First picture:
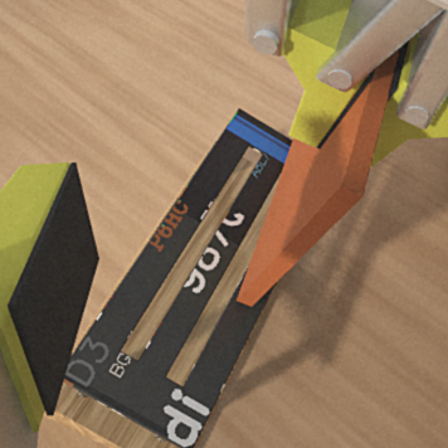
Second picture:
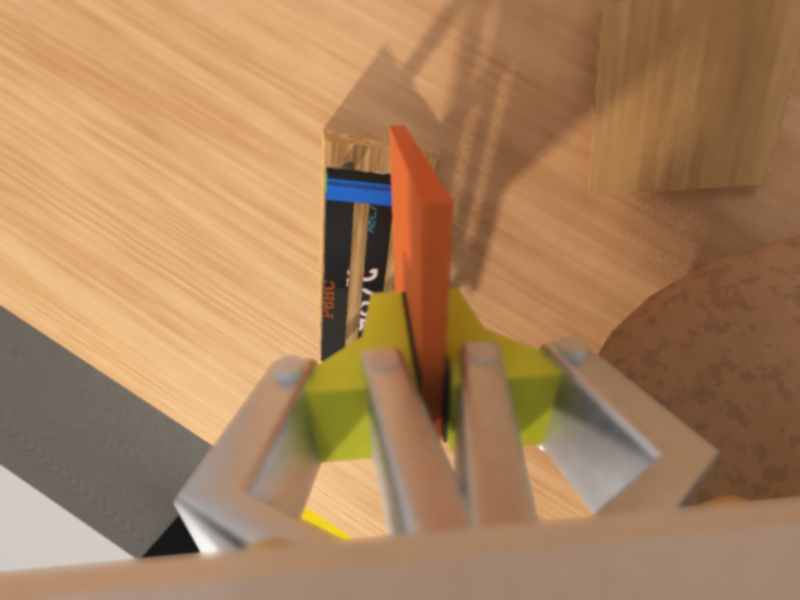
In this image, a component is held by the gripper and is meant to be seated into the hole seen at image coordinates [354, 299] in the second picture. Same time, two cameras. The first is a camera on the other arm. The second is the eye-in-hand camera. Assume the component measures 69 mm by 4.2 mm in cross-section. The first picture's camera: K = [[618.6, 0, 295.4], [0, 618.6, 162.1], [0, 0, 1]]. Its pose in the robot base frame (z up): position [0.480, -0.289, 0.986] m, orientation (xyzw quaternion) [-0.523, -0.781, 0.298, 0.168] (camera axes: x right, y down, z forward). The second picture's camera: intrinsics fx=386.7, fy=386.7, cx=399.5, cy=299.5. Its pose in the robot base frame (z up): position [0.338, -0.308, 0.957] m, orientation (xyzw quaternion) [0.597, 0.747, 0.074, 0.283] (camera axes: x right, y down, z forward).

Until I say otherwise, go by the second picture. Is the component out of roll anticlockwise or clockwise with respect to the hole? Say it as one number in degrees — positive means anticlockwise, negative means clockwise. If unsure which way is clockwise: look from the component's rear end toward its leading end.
+8.5
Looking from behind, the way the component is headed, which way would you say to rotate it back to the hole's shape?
Clockwise.
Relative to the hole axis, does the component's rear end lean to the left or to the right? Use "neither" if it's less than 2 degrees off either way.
neither
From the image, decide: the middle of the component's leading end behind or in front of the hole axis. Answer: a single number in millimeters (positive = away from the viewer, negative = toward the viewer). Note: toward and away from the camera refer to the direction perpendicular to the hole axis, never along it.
-22
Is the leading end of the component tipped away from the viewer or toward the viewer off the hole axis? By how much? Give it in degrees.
Toward, 0.4 degrees
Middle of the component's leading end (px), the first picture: [281, 194]
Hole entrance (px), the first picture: [201, 239]
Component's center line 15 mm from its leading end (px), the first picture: [299, 170]
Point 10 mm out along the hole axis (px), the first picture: [209, 224]
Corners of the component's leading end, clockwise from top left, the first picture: [305, 103], [317, 109], [251, 306], [236, 300]
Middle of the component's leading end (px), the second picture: [399, 240]
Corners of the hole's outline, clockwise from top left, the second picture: [354, 202], [369, 204], [354, 373], [342, 372]
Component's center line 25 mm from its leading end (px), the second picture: [407, 277]
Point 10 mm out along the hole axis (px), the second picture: [353, 314]
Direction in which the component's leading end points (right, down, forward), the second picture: [-0.08, -0.53, 0.85]
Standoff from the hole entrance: 1 mm
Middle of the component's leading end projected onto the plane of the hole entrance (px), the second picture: [399, 239]
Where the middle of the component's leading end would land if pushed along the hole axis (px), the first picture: [279, 196]
